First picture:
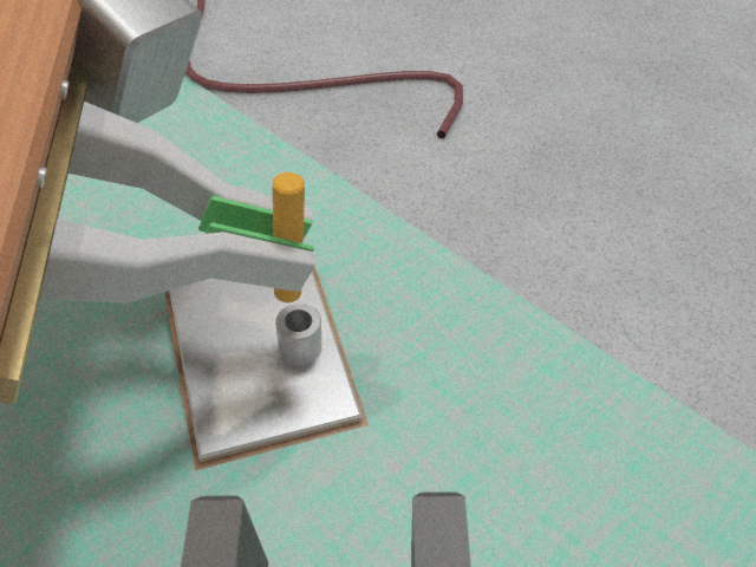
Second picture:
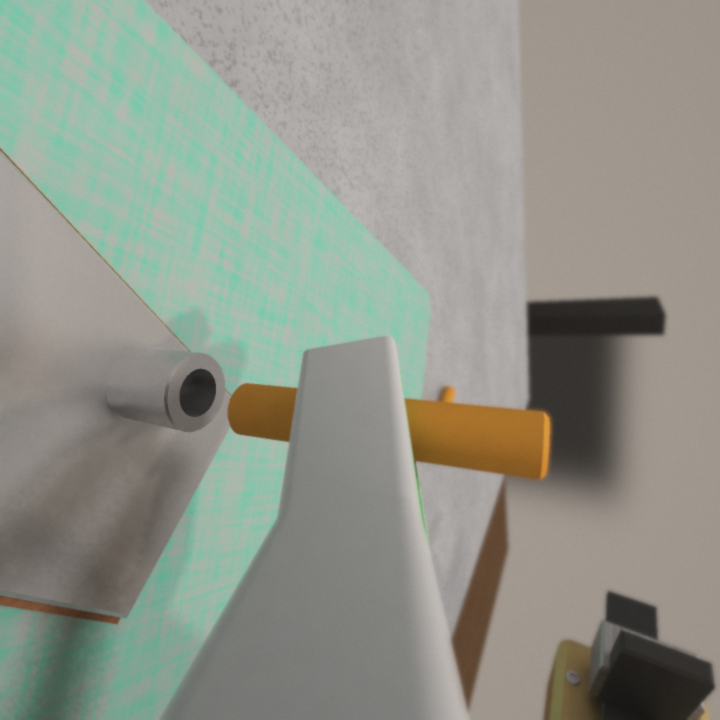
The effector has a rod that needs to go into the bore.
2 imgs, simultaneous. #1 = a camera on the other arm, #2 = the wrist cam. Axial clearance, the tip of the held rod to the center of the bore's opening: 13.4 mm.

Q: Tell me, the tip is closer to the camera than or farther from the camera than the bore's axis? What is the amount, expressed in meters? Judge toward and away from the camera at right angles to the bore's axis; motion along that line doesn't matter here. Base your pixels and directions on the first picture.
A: farther, 0.0017 m
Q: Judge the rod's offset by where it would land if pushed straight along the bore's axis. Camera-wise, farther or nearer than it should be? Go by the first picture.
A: Farther
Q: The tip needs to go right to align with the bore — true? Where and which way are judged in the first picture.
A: yes
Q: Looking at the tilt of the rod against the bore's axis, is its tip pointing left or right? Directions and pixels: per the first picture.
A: left
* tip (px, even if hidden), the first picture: [287, 293]
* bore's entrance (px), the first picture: [298, 320]
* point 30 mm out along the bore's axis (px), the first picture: [294, 263]
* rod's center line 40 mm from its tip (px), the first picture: [288, 206]
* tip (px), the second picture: [241, 408]
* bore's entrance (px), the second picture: [198, 392]
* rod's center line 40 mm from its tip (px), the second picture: [473, 436]
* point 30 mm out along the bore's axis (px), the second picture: [333, 416]
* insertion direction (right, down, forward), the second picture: [-0.91, -0.10, 0.40]
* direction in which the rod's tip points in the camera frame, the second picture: [-0.93, -0.06, 0.36]
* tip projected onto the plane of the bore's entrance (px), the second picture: [185, 397]
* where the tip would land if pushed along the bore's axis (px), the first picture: [289, 317]
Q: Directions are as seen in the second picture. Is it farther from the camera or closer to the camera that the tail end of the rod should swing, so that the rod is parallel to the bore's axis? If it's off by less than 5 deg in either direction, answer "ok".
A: ok
